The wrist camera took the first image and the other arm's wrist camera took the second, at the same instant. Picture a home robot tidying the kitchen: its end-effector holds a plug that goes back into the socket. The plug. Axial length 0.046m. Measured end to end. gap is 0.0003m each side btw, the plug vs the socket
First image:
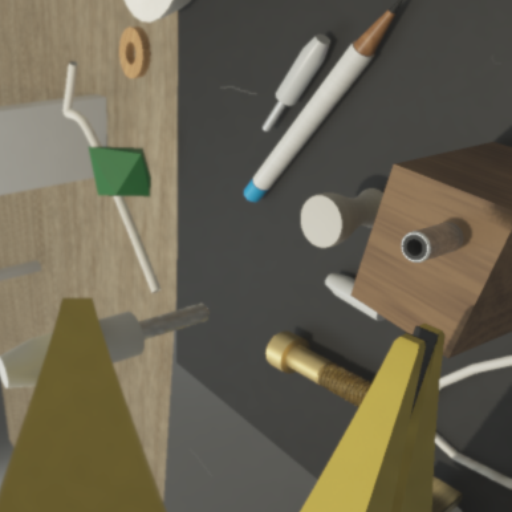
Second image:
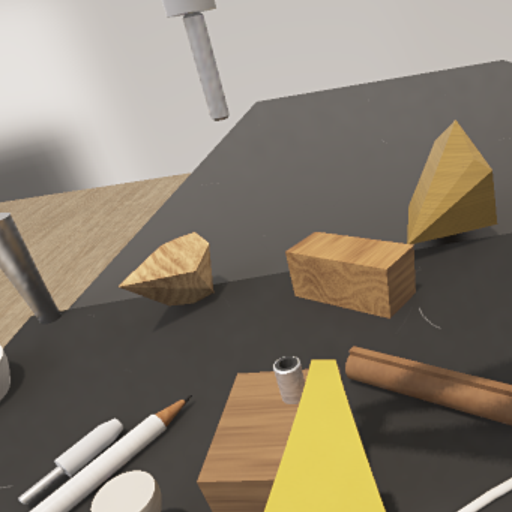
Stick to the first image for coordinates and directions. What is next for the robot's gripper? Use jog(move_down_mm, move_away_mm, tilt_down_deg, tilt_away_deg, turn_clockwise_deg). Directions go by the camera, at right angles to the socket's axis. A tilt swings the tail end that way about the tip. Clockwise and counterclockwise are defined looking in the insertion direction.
jog(0.0, -0.1, 0, 0, 0)
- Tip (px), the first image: (205, 311)
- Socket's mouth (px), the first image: (414, 247)
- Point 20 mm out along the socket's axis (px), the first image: (358, 264)
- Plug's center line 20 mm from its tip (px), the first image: (124, 335)
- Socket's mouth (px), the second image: (286, 363)
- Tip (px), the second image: (221, 119)
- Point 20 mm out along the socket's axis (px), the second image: (271, 306)
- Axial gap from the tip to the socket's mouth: 65.9 mm
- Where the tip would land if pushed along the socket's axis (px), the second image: (286, 363)
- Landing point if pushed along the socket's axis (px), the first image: (414, 247)
